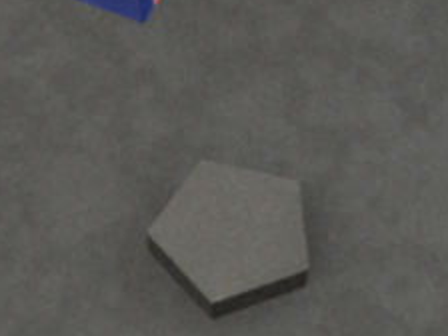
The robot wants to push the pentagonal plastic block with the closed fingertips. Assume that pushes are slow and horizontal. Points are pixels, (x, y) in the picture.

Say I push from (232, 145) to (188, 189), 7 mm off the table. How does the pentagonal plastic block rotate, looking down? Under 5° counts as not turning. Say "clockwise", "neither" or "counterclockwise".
counterclockwise
